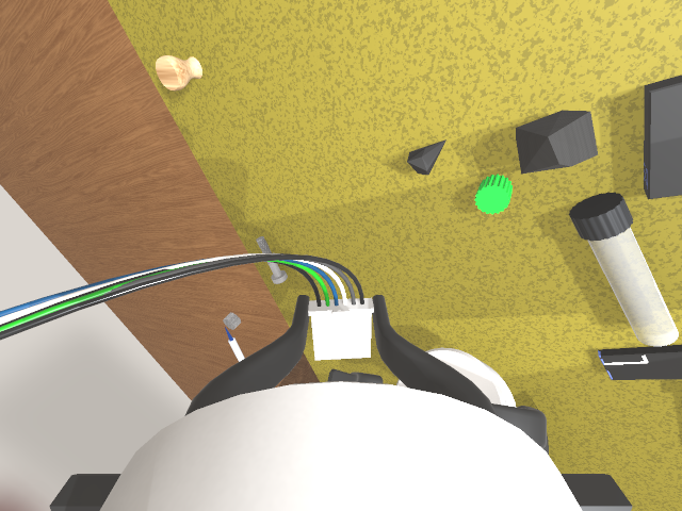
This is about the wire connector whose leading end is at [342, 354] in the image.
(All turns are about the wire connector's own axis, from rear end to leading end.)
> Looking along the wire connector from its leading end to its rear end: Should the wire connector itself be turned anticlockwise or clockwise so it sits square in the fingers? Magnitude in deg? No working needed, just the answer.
anticlockwise, 2 degrees

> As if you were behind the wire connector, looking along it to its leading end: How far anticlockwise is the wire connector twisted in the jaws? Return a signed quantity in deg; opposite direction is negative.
2
